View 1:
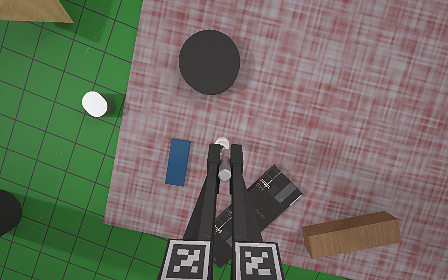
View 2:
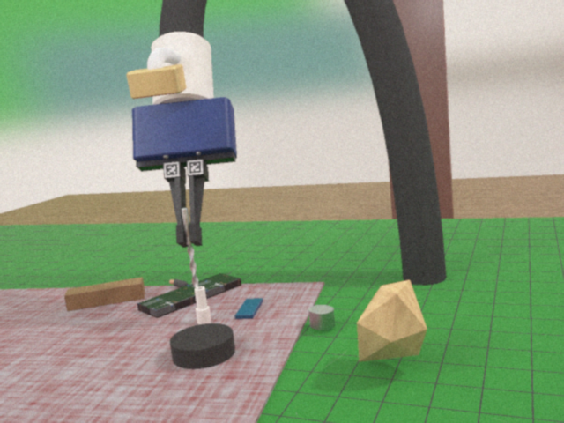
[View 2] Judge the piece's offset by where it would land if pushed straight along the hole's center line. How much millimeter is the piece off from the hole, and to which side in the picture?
3.4 mm to the left

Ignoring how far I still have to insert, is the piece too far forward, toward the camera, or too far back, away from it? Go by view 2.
It's too far back.

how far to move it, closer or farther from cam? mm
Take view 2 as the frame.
closer, 1.5 mm
